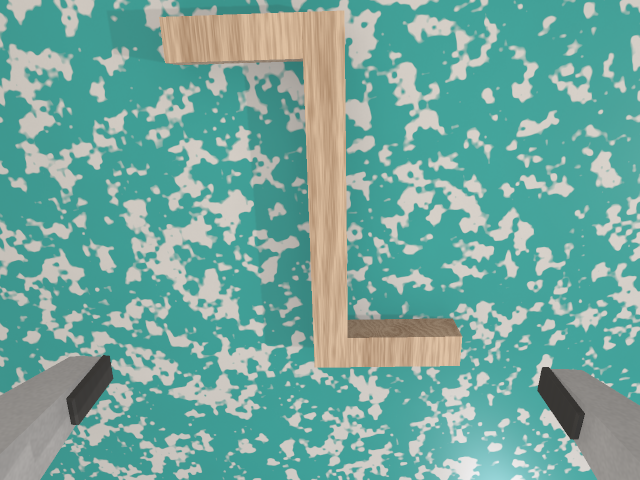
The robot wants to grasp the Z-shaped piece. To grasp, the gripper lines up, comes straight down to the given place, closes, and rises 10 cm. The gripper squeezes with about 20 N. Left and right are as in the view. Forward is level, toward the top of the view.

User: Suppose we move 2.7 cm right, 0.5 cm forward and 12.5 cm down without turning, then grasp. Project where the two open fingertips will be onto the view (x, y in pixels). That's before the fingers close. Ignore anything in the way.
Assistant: [284, 205] and [482, 209]

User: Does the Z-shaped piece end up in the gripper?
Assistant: Yes

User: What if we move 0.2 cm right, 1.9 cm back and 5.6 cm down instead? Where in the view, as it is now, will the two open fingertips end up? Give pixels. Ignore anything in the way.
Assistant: [197, 318] and [464, 324]

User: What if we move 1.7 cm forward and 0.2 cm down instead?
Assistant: [104, 295] and [547, 306]

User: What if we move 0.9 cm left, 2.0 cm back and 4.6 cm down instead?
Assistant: [159, 336] and [442, 343]

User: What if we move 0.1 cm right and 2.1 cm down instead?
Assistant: [151, 320] and [506, 329]

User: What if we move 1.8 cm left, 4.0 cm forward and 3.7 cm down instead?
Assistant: [86, 160] and [434, 167]

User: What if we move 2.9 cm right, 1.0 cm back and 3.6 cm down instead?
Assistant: [264, 327] and [578, 335]
